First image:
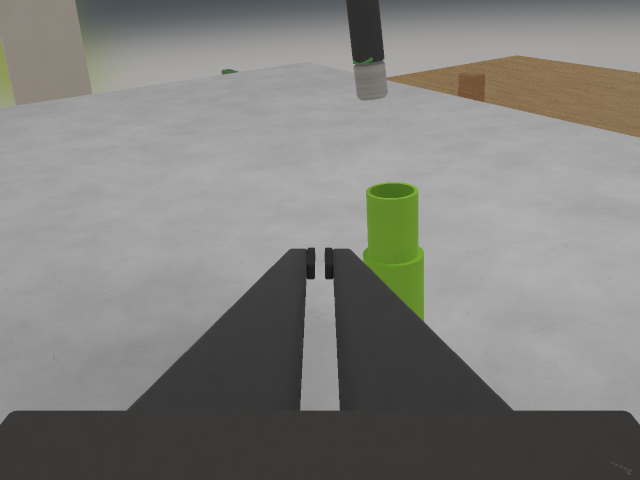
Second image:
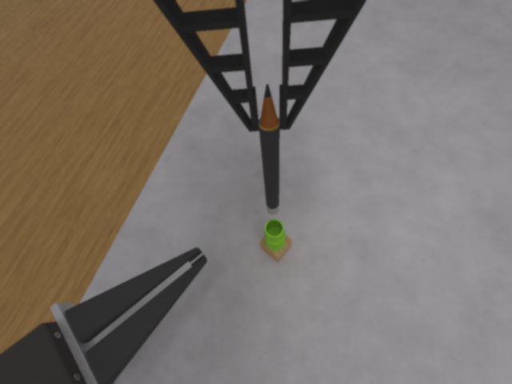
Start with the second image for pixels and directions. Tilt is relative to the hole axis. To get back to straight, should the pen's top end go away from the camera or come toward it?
Toward

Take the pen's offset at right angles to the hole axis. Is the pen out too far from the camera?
Yes

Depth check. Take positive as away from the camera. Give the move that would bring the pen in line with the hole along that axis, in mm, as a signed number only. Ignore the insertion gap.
-7.6

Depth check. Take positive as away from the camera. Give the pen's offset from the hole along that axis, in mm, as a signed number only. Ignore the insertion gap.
+7.6

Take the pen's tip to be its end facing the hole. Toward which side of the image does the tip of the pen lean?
Left
